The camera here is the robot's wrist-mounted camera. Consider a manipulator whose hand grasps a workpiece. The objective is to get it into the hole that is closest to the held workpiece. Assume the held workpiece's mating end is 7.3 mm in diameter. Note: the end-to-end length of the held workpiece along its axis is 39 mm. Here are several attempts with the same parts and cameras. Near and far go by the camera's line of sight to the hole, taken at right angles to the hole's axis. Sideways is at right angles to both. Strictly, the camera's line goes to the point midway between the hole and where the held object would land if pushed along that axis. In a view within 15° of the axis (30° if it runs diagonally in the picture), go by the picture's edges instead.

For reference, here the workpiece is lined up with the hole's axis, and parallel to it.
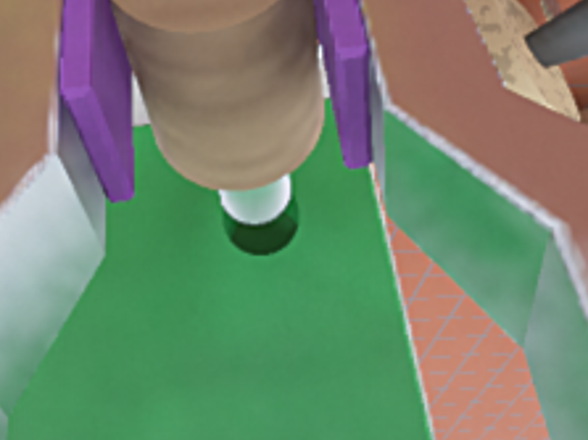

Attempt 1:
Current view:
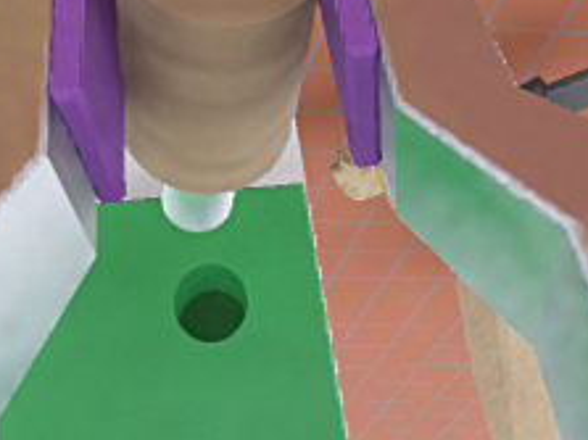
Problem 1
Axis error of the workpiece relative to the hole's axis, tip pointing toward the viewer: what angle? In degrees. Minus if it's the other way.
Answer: 0
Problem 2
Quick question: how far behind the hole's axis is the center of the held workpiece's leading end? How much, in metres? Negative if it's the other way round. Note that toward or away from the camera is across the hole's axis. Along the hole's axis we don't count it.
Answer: 0.0032
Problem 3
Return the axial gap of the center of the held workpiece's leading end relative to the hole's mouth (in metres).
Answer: 0.0178 m

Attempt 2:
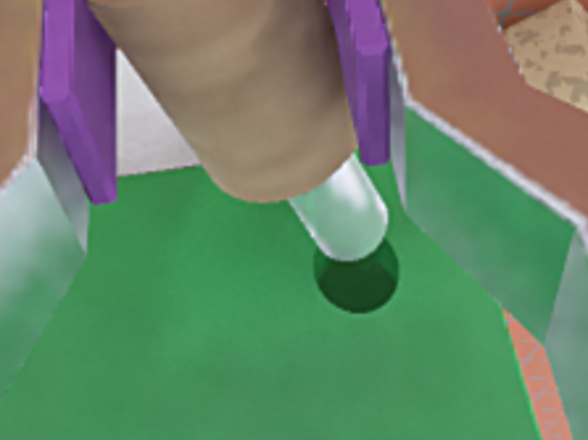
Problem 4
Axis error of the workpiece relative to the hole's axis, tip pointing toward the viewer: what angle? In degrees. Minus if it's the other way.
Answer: 10
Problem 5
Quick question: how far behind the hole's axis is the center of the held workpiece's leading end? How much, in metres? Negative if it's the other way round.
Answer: 0.0017
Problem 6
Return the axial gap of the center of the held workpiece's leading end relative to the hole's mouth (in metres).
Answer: 0.0053 m

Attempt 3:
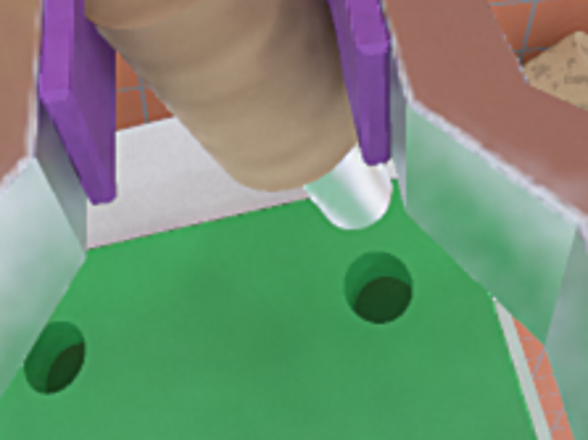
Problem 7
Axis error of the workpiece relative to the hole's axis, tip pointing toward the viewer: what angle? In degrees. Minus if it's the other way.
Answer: 5
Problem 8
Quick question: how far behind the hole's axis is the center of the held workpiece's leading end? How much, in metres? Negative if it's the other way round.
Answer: -0.0038
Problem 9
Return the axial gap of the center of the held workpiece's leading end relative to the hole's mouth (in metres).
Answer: 0.0285 m

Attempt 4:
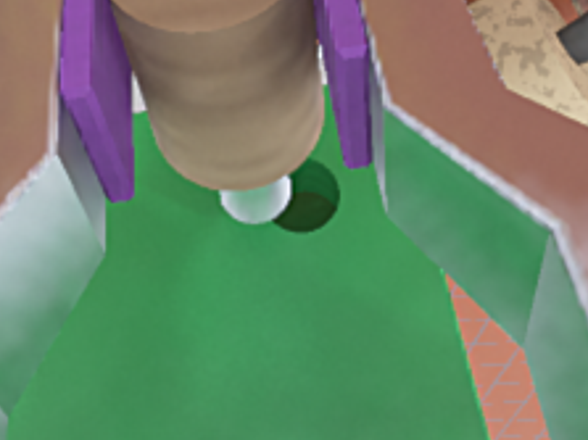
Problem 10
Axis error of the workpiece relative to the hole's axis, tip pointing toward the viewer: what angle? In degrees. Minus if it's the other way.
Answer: -2
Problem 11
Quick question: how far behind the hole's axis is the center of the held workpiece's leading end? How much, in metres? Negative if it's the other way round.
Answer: -0.0004
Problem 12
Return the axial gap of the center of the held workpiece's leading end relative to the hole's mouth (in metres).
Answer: 0.0031 m

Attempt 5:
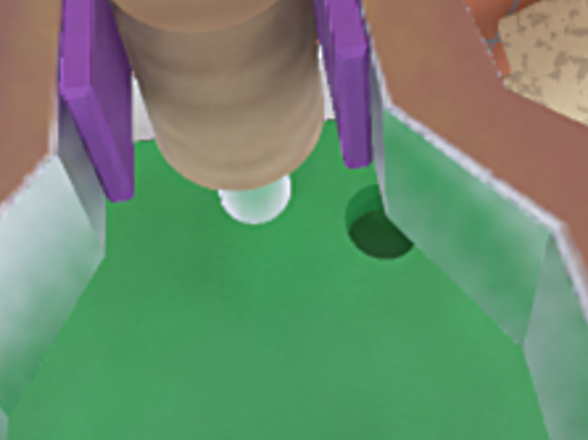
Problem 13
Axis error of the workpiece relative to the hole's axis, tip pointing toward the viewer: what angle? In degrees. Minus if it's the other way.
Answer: 2
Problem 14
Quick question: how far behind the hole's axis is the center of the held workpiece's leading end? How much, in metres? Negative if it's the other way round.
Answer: -0.0010
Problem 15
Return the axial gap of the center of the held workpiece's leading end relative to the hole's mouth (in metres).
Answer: 0.0128 m

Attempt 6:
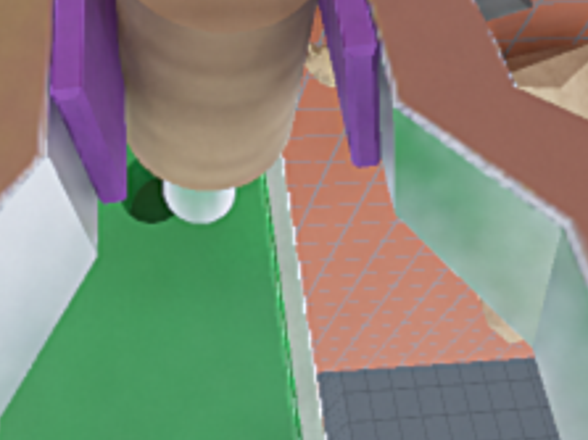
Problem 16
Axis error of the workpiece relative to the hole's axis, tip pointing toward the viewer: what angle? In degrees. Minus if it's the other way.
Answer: 0
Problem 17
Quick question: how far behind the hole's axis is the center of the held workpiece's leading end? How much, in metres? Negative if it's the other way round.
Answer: -0.0073
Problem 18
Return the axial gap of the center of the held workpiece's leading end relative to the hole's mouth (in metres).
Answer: 0.0113 m

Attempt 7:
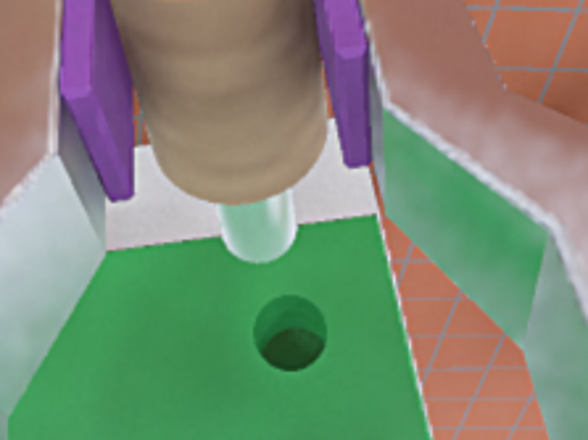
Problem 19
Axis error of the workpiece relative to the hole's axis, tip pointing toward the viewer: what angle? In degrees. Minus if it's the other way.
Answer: 0
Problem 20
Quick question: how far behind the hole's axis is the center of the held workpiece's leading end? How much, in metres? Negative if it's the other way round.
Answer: -0.0012
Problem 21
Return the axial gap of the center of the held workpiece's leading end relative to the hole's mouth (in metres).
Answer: 0.0221 m
